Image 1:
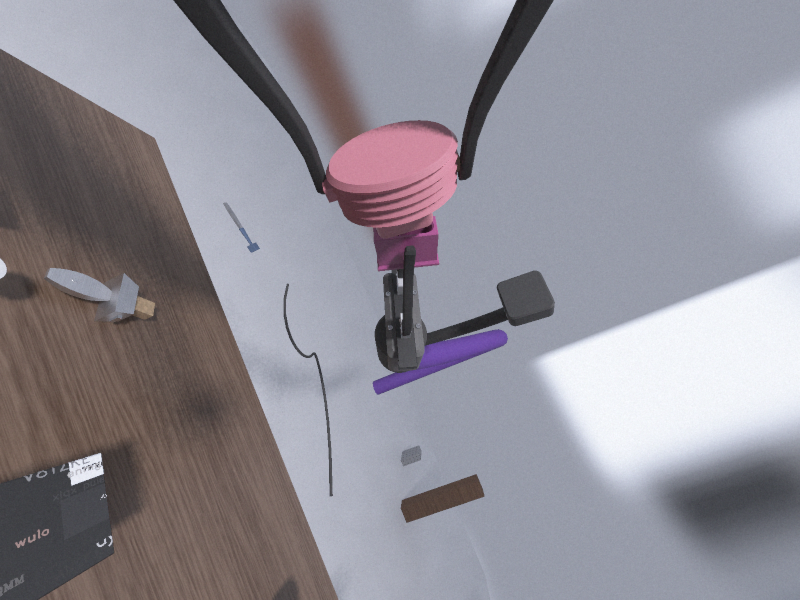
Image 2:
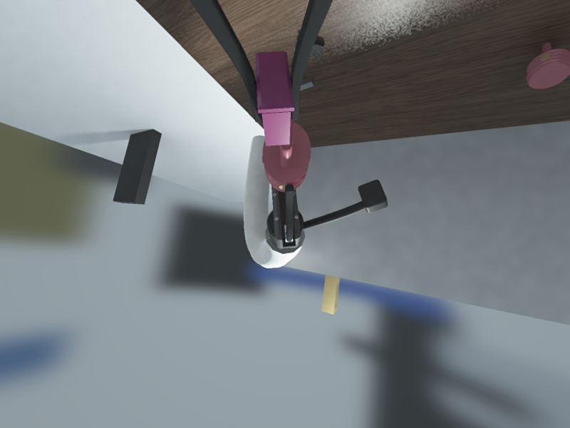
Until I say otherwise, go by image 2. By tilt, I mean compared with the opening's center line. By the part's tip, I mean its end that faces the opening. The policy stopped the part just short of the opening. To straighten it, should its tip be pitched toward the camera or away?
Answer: Its tip should be pitched away from the camera.
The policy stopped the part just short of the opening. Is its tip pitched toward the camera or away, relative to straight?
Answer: Its tip is pitched toward the camera.
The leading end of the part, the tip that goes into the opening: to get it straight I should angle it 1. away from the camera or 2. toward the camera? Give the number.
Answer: 1
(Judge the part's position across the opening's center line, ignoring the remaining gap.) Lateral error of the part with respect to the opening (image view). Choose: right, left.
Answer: Right
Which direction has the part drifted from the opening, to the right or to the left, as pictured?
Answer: It has drifted to the right.
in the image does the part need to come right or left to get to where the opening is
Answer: left
